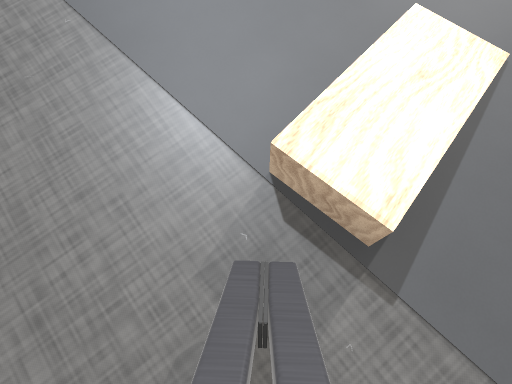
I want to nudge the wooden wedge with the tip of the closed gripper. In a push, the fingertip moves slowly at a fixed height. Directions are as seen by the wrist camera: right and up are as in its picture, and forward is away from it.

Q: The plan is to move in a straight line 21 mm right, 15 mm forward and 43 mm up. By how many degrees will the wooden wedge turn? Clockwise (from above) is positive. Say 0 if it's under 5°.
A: 6
